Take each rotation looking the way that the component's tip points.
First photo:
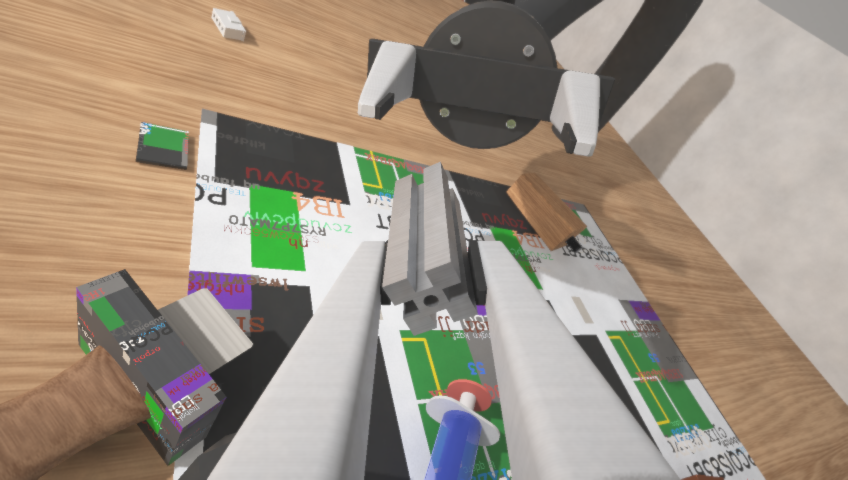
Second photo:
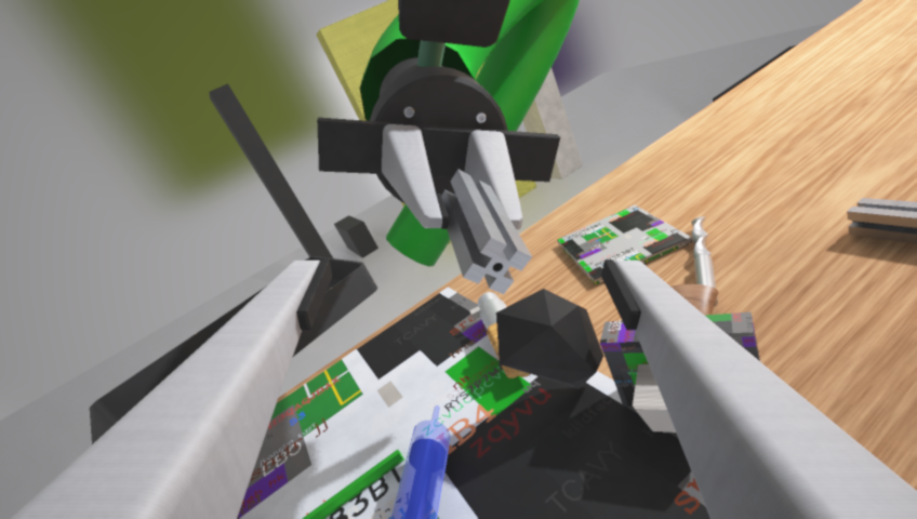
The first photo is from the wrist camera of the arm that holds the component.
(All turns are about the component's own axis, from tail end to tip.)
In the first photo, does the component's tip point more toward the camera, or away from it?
away
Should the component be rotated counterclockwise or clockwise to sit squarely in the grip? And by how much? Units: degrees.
clockwise, 25°
